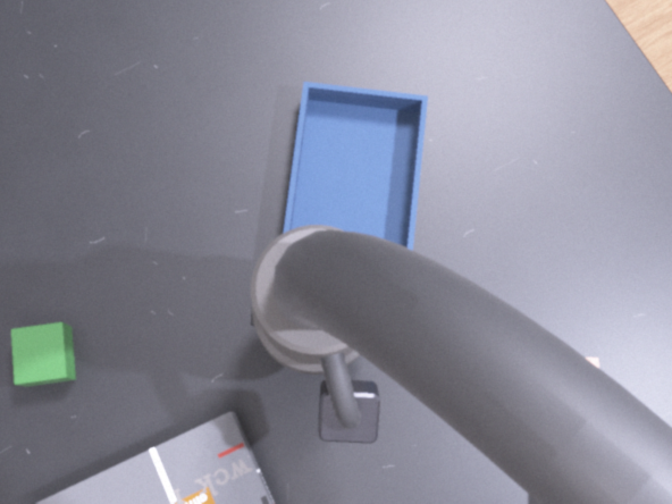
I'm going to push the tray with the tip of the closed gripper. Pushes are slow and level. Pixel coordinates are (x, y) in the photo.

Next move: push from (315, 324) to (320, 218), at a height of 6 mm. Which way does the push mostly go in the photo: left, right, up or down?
up

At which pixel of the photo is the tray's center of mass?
(353, 189)

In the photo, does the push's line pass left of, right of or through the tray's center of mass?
Left of it

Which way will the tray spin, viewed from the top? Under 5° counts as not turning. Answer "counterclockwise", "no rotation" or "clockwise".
clockwise
